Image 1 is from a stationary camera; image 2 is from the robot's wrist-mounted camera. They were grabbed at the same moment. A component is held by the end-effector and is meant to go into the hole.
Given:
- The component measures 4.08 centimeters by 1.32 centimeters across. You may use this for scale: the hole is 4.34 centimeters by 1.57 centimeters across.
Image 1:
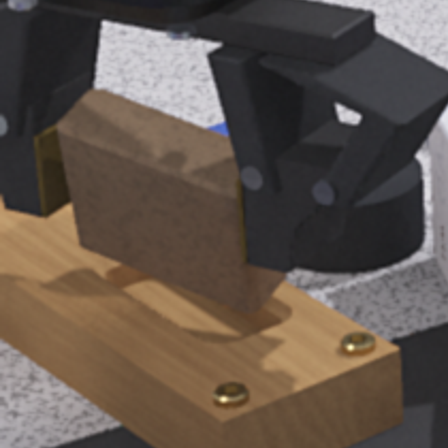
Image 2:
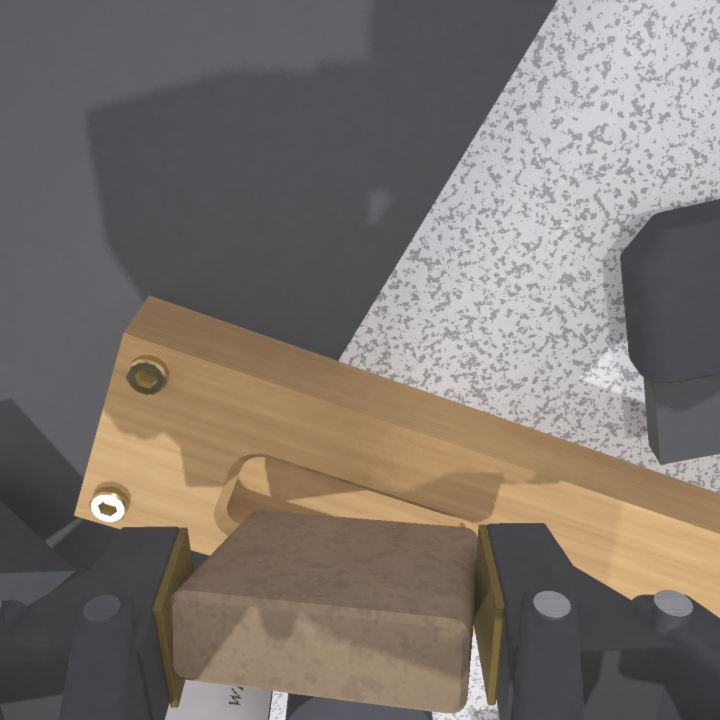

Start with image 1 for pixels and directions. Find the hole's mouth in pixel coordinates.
(191, 289)

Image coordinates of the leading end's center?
(183, 260)

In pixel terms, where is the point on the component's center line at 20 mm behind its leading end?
(172, 189)

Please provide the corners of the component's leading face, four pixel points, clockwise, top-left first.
(115, 208), (285, 275), (253, 315), (81, 246)

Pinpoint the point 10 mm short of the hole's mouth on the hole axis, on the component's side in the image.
(187, 243)

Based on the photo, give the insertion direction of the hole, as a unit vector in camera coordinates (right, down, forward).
[-0.03, 0.93, 0.37]

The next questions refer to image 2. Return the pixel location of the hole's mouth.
(347, 528)

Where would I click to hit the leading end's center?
(360, 552)

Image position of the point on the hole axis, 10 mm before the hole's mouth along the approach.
(346, 567)

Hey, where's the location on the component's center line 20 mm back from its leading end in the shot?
(334, 605)

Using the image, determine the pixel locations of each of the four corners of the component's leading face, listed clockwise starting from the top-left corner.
(253, 512), (473, 531), (471, 594), (253, 572)

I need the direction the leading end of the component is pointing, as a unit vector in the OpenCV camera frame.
[0.19, -0.15, 0.97]

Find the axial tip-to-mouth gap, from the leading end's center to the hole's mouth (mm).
5.2

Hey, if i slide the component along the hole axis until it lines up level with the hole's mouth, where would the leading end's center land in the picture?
(360, 533)

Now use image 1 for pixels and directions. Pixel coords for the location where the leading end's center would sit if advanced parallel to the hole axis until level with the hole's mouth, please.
(185, 284)

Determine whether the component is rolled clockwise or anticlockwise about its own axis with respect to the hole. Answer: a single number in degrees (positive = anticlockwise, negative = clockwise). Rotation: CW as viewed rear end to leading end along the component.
+22

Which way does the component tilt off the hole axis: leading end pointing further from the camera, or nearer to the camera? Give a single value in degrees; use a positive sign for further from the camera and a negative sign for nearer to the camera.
+21

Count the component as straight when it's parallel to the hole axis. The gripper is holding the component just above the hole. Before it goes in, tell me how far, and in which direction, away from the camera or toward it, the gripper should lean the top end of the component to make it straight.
21 degrees, away from the camera

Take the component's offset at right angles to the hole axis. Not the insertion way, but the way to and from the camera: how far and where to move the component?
2.2 mm closer to the camera
